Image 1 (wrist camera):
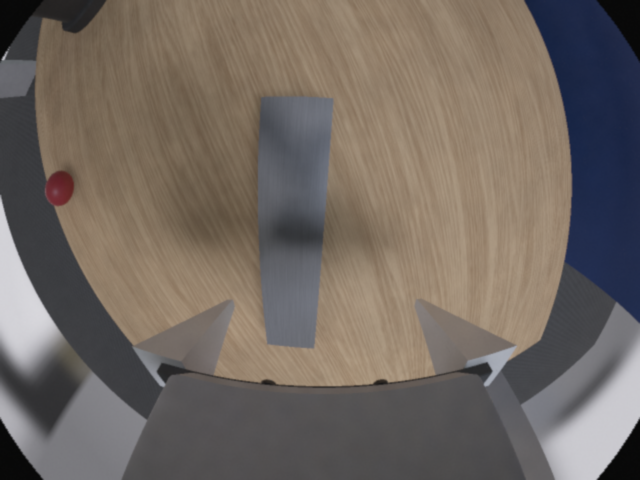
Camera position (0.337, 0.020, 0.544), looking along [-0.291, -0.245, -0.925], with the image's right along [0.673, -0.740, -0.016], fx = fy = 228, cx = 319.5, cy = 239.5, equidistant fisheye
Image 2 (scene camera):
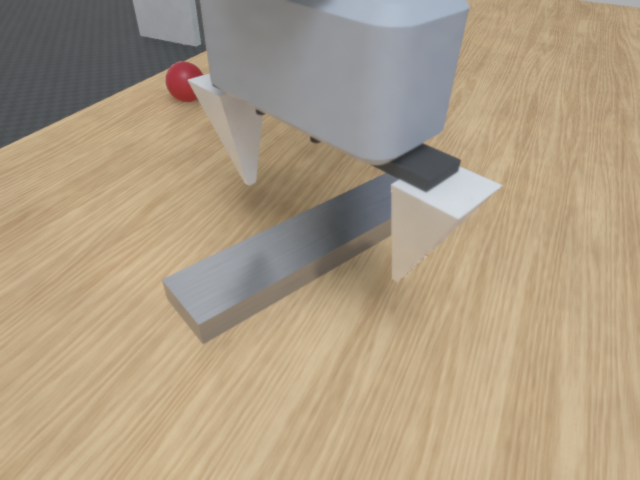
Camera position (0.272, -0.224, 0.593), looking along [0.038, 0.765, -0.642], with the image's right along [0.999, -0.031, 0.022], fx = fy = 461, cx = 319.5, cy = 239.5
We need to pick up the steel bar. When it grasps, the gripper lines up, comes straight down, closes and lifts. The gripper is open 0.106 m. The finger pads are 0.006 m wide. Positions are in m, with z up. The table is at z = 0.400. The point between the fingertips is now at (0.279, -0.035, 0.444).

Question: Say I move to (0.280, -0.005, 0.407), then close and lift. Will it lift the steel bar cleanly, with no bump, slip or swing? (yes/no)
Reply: yes
